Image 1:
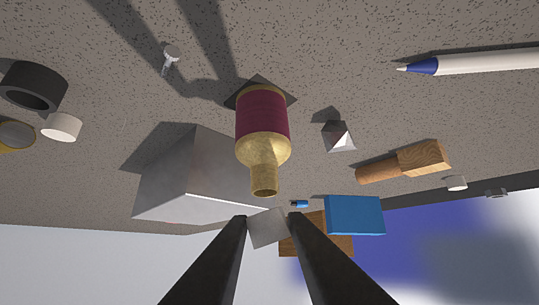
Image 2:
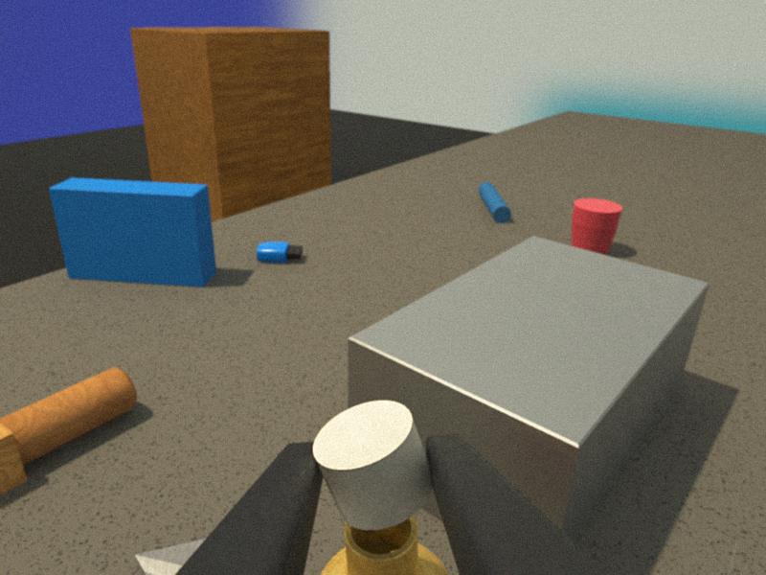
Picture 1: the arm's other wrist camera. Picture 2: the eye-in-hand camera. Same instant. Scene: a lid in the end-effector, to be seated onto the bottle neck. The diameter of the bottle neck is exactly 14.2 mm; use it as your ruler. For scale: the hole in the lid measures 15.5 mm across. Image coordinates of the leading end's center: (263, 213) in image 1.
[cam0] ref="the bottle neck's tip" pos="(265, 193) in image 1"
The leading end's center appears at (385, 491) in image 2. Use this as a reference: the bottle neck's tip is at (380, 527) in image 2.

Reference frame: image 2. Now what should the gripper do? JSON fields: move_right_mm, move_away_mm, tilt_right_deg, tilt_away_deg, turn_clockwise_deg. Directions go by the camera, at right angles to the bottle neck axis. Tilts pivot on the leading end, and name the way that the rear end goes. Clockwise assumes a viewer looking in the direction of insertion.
{"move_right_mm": -1.2, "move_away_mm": 0.1, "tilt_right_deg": 16, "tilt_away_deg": -8, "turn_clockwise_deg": 0}
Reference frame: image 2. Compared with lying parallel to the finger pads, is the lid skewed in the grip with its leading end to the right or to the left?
right
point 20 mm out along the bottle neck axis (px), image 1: (267, 235)
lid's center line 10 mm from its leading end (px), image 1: (270, 234)
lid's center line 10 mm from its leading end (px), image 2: (368, 448)
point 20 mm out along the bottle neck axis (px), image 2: (377, 450)
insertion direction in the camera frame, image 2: [0.03, 0.87, 0.49]
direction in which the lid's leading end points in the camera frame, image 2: [0.31, 0.89, 0.34]
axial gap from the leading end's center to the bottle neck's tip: 10 mm
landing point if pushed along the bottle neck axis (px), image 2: (387, 527)
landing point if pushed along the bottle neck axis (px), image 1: (262, 193)
